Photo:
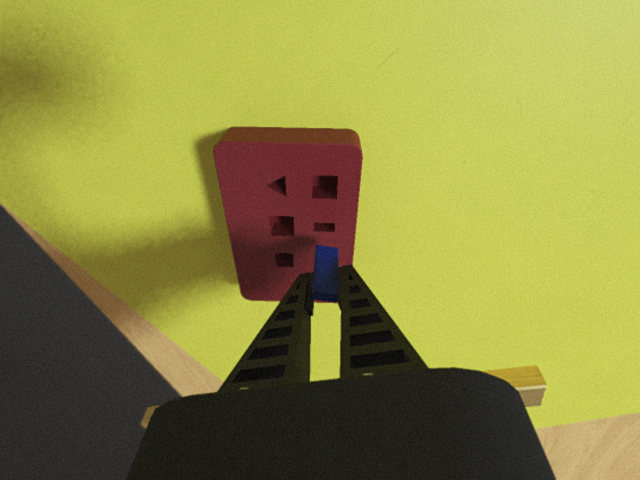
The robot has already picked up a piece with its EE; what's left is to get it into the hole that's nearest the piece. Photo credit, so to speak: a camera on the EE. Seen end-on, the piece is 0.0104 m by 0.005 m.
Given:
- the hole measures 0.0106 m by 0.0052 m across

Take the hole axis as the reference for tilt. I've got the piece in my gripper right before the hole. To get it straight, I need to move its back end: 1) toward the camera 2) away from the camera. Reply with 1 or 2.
1

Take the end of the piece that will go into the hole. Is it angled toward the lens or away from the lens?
Toward the lens

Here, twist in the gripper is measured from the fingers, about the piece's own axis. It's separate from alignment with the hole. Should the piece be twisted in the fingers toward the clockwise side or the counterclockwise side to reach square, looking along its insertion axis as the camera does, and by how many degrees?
the counterclockwise side, 27 degrees

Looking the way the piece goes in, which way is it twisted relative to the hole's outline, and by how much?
Clockwise, 10°

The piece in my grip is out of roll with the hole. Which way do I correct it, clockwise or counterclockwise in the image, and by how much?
Counterclockwise, by 10°.

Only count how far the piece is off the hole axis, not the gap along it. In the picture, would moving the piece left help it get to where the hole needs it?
Yes

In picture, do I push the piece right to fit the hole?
No

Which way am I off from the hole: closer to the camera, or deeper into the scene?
Deeper into the scene.

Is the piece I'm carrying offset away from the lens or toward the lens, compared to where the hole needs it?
It's offset away from the lens.
